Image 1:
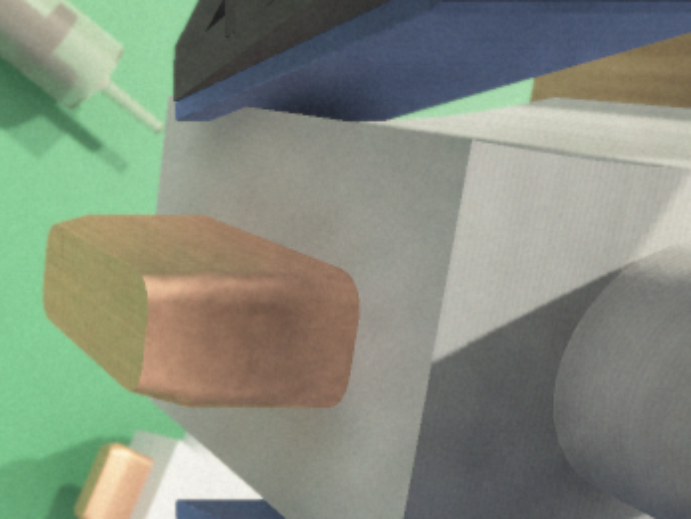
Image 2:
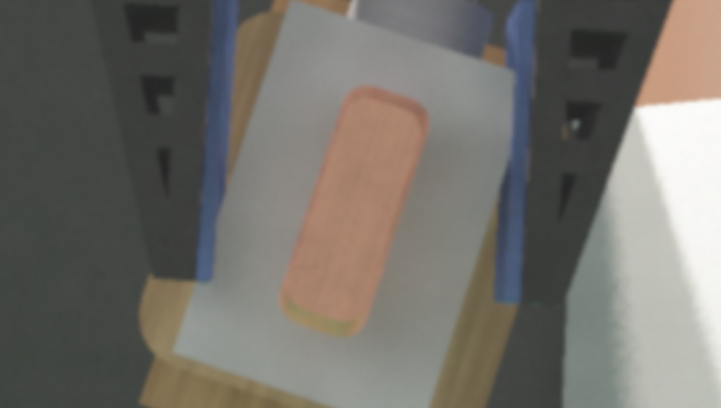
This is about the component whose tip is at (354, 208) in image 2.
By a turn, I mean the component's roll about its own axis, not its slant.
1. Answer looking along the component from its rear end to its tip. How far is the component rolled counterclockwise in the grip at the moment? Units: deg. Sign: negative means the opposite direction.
15
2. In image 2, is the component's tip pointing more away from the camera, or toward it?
toward
